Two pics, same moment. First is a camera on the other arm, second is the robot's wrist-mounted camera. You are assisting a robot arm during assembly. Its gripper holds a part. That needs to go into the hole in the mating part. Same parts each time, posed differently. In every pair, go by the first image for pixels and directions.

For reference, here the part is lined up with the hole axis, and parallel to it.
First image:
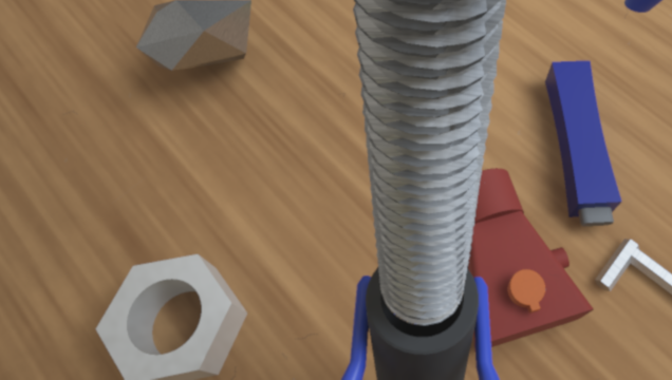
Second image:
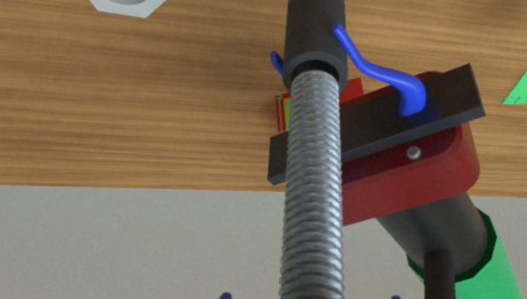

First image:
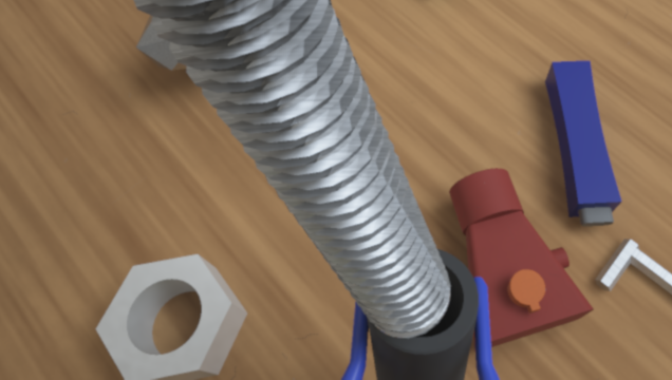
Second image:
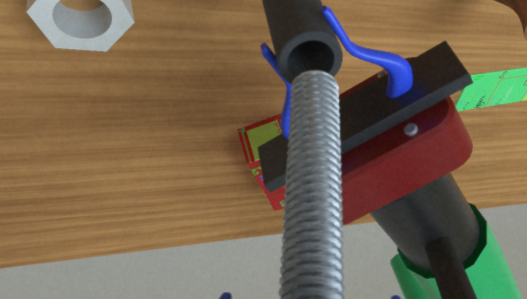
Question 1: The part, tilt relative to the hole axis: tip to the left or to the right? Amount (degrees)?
13 degrees right

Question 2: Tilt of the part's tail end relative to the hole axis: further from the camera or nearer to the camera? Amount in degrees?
0 degrees
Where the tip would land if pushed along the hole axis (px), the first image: [409, 315]
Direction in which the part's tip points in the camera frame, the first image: [0.22, 0.64, 0.74]

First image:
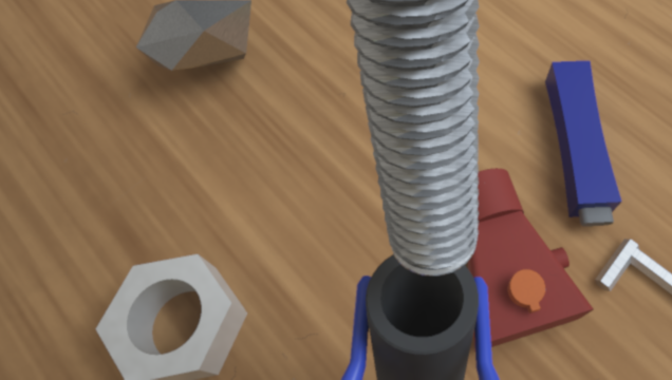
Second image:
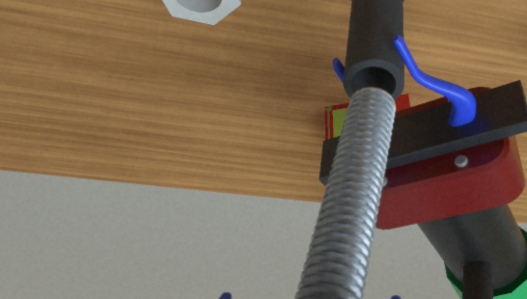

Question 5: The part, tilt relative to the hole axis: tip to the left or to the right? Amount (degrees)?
5 degrees right

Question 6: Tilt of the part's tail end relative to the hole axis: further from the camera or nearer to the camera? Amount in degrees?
5 degrees further
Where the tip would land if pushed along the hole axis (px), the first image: [431, 279]
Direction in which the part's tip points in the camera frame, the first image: [0.06, 0.73, 0.68]

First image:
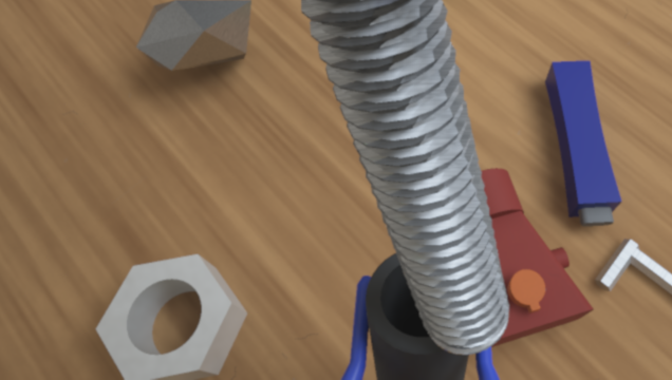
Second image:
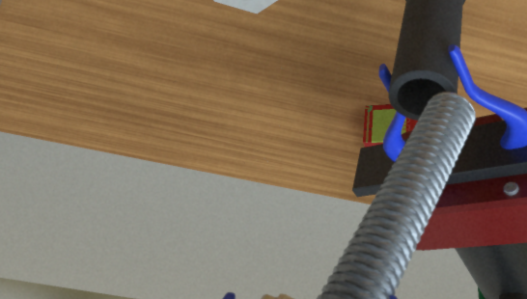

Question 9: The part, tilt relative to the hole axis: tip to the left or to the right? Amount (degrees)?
14 degrees right

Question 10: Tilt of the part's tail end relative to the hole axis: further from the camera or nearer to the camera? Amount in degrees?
7 degrees further
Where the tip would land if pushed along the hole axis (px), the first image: [465, 323]
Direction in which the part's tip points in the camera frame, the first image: [0.21, 0.75, 0.63]

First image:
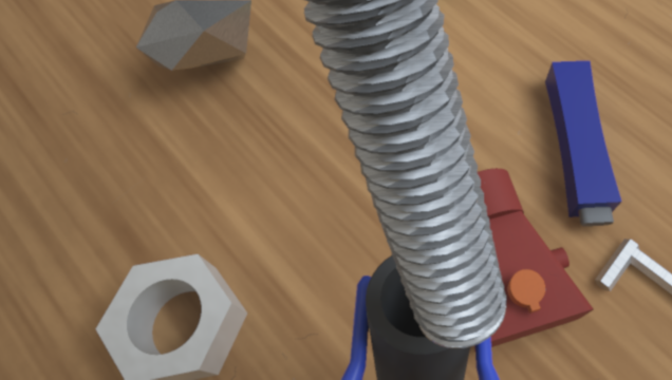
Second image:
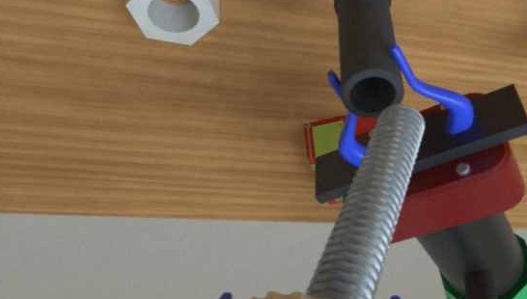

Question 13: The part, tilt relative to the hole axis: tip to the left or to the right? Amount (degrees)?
15 degrees right

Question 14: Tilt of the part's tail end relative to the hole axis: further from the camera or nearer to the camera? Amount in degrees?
12 degrees further
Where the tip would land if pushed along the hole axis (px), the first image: [458, 333]
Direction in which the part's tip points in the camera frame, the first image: [0.22, 0.80, 0.55]

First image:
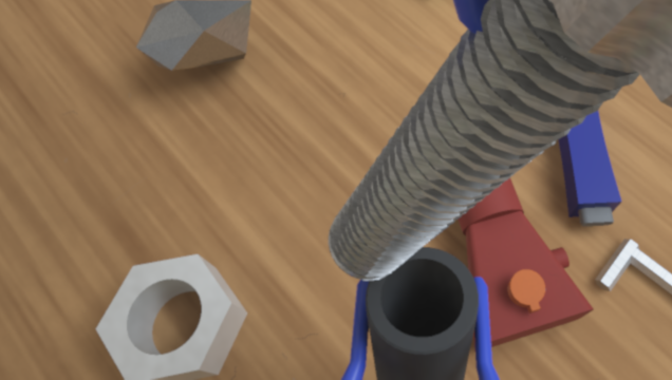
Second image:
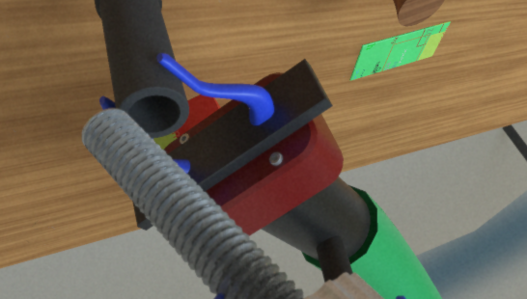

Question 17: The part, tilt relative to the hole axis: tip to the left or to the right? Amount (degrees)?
19 degrees left

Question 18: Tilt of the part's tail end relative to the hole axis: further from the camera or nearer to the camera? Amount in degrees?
14 degrees nearer
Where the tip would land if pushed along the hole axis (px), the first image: [366, 251]
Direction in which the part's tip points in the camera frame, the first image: [-0.36, 0.45, 0.82]
